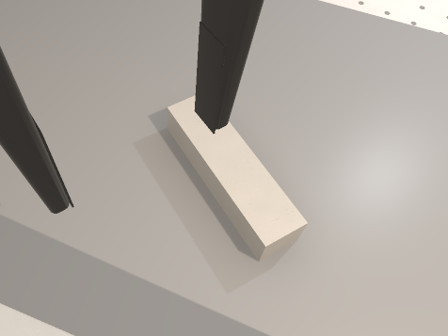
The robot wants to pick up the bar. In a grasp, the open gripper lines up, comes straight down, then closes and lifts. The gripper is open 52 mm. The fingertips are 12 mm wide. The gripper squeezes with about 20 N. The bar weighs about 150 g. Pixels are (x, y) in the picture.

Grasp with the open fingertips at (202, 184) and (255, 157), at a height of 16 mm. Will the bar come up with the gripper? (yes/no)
yes
